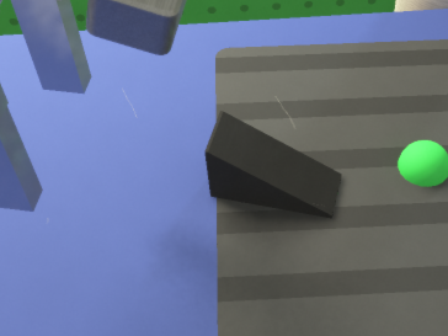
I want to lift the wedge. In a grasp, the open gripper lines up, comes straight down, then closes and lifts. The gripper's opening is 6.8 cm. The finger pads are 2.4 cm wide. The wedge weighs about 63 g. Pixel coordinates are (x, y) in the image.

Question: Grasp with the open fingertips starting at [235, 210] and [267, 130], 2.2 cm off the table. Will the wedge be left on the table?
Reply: No.
